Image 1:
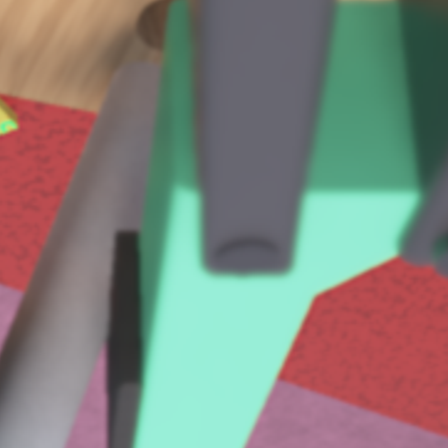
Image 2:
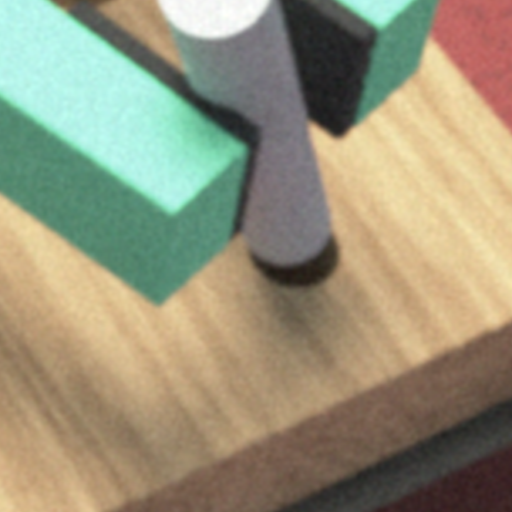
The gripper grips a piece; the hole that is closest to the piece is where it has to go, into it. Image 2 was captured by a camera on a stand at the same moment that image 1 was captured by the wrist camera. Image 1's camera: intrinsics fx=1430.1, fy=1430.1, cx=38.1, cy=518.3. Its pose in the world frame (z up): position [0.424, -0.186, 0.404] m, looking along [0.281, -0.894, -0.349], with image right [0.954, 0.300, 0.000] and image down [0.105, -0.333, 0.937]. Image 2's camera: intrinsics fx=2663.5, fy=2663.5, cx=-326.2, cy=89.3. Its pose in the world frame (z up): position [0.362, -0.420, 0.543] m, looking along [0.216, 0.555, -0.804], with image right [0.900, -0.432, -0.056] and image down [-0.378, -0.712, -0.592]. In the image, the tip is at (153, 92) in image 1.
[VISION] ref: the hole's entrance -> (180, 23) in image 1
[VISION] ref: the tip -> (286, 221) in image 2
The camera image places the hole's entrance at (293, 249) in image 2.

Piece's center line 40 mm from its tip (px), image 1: (25, 414)
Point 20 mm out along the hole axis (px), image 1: (187, 180)
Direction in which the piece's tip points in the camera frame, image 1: [0.34, -0.88, 0.33]
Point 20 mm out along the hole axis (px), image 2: (319, 142)
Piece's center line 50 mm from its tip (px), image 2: (231, 41)
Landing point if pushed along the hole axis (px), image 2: (275, 268)
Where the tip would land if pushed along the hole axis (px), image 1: (151, 24)

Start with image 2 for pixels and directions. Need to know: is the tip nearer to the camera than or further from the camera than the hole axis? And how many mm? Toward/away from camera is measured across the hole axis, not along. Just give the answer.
Nearer, 2.8 mm

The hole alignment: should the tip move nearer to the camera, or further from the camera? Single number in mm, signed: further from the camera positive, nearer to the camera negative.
2.8

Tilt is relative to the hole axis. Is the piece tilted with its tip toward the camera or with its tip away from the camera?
It's tilted 17.7° with its tip away from the camera.

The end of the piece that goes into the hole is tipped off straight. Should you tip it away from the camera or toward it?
toward

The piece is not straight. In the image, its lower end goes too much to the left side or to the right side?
right

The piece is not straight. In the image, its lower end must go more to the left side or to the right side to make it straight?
left
